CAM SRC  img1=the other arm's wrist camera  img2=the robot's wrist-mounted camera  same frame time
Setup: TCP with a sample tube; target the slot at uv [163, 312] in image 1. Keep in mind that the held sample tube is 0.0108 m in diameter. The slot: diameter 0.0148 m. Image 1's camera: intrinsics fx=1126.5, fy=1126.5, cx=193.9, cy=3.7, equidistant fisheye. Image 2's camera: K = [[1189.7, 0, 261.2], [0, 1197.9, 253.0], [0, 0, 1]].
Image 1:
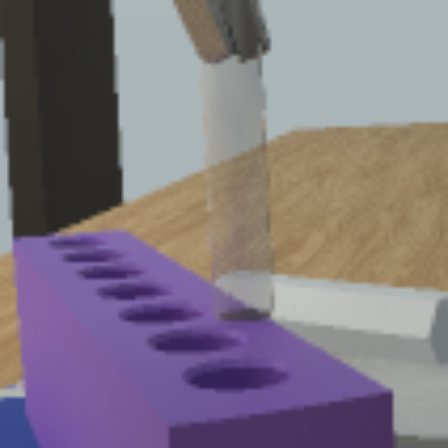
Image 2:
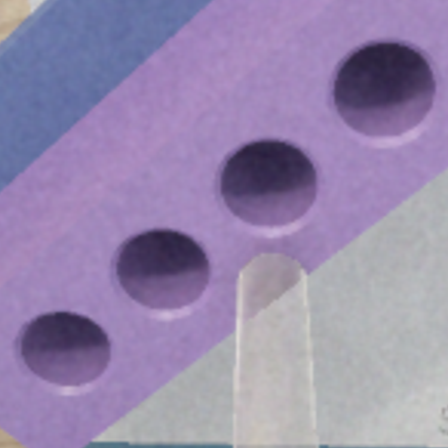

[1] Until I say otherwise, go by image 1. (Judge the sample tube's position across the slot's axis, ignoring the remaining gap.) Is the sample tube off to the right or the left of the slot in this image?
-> The right
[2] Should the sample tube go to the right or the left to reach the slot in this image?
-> The left
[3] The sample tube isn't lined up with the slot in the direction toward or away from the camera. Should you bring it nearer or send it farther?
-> Farther
